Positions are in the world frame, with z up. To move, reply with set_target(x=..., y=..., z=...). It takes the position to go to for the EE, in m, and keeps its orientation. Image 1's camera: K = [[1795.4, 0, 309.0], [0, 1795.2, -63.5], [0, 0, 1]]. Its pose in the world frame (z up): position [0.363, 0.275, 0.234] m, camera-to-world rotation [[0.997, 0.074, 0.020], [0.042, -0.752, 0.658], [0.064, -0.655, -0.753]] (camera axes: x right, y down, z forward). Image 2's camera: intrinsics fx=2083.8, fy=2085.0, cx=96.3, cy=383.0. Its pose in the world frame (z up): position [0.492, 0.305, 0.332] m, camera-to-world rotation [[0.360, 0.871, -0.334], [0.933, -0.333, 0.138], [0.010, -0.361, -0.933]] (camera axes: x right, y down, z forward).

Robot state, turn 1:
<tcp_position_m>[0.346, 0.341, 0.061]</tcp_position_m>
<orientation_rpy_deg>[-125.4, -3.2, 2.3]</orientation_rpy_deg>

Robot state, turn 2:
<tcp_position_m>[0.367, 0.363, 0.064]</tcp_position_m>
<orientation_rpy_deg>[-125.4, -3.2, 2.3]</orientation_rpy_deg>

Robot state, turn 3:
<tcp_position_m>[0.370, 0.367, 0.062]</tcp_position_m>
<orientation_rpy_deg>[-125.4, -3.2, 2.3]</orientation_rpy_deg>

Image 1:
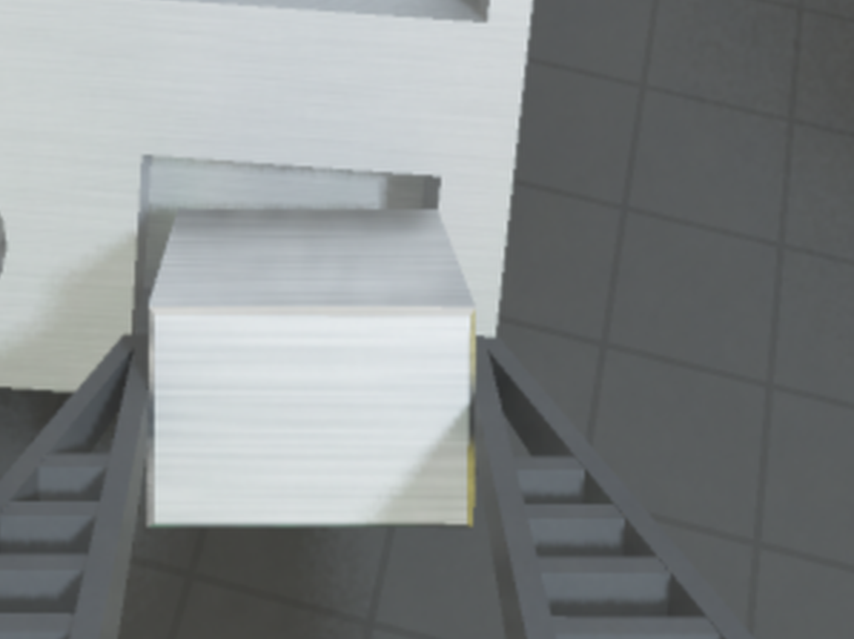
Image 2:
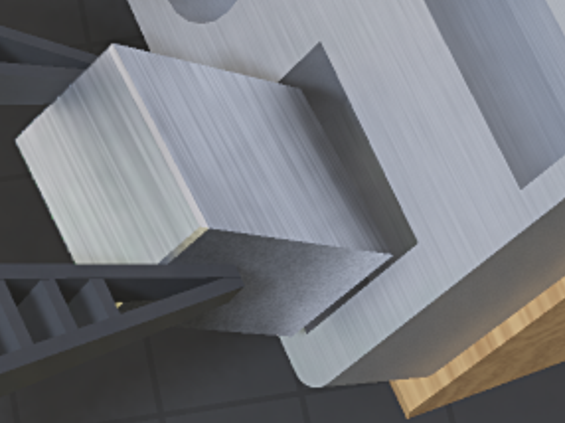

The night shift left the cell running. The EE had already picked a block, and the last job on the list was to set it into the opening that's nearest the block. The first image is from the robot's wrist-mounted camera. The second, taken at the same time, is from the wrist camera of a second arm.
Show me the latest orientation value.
[-125.4, -3.2, 2.3]
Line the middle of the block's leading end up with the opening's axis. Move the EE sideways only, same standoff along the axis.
set_target(x=0.367, y=0.368, z=0.064)
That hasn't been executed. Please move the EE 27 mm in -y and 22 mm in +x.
set_target(x=0.392, y=0.340, z=0.062)
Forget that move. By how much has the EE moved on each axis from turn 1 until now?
[0.024, 0.026, 0.001]
